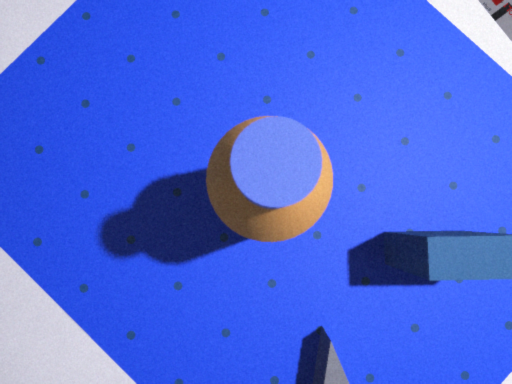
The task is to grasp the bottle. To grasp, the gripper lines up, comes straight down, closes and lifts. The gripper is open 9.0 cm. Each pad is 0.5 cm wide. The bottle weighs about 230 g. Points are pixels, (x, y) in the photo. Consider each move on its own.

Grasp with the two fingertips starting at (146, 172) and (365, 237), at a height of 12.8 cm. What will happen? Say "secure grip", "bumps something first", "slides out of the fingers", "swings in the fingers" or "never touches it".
slides out of the fingers

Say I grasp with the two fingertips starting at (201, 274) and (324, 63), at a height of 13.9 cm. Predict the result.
It's held firmly, and lifts cleanly.
